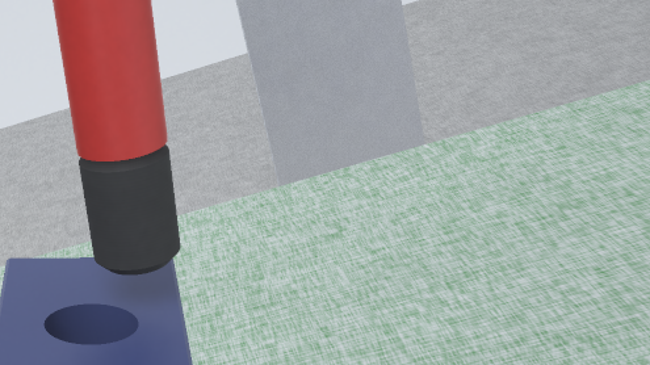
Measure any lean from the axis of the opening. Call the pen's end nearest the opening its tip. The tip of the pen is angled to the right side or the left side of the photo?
It is angled to the right side.
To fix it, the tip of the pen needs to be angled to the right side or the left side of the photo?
It needs to be angled to the left side.
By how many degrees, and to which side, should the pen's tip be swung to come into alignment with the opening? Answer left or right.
8.1 degrees, left
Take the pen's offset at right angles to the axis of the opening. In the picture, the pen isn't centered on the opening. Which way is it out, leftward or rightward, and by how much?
Rightward, 4.4 mm
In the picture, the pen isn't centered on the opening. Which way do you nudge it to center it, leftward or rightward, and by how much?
Leftward, 4.4 mm
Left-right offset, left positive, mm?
-4.4 mm
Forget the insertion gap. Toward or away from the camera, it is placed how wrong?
Too far away from the camera
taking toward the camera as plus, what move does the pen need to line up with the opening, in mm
+4.6 mm
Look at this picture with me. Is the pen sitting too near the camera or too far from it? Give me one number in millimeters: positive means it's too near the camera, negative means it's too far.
-4.6 mm
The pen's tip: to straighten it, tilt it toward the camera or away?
Toward, by 2.2°.
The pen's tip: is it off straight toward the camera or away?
Away, by 2.2°.
